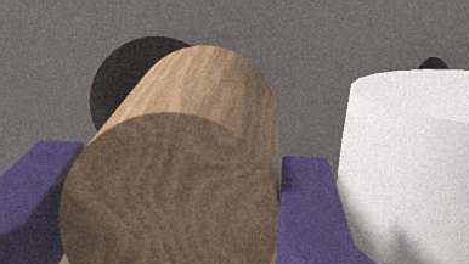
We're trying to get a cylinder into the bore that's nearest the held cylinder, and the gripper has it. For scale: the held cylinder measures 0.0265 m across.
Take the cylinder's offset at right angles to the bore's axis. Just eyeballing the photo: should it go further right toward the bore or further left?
It should go further left.
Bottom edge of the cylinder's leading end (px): (205,188)
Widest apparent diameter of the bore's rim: 136 px
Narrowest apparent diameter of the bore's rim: 131 px
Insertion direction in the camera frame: [-0.01, -0.13, 0.99]
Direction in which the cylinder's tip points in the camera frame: [-0.01, -0.13, 0.99]
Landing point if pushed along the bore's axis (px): (211,100)
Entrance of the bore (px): (157,103)
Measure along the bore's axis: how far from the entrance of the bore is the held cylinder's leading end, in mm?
Unclear from nearly end-on: roughly 3 to 21 mm. A side view would help.
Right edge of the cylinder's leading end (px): (278,117)
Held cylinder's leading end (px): (205,118)
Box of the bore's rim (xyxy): [90, 36, 224, 168]
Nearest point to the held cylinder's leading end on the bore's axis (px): (146,120)
